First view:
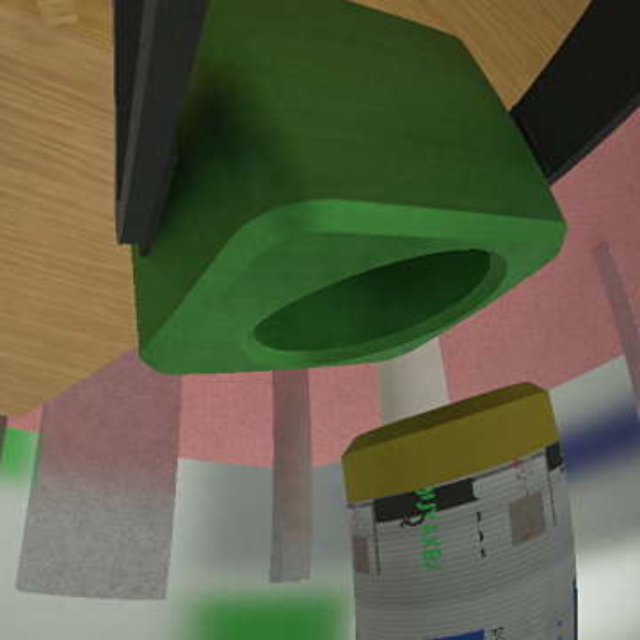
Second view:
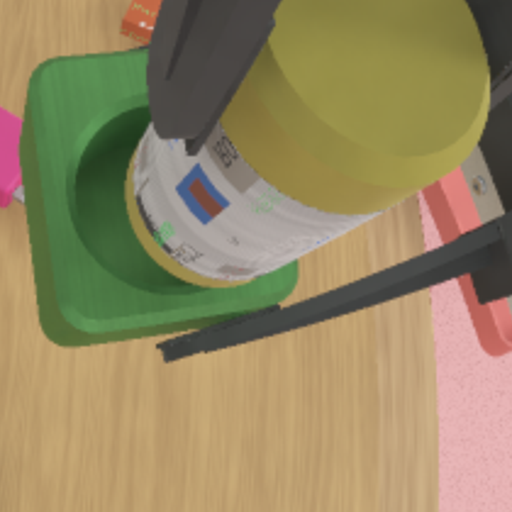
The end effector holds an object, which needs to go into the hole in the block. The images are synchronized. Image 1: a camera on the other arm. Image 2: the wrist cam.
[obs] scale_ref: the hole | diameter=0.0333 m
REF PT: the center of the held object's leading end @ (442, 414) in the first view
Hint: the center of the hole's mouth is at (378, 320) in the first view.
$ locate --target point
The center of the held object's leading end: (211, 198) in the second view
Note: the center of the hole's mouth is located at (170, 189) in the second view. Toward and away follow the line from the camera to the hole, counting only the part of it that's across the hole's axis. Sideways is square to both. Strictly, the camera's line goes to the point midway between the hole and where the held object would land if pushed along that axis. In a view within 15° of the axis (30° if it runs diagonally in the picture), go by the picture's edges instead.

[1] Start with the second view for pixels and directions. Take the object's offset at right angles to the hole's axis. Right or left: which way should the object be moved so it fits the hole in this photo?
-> left

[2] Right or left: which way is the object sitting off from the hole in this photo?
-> right

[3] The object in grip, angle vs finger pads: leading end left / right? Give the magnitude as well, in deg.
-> 0 deg

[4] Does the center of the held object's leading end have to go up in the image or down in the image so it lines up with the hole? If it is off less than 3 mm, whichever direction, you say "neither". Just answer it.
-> up

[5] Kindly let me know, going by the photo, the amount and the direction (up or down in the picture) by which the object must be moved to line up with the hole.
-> Up, 5.9 mm
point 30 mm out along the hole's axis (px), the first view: (418, 552)
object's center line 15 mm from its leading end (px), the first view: (460, 530)
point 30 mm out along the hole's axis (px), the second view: (226, 123)
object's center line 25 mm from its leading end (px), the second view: (272, 140)
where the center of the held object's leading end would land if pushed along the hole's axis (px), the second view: (186, 221)
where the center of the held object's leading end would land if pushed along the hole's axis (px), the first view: (418, 313)
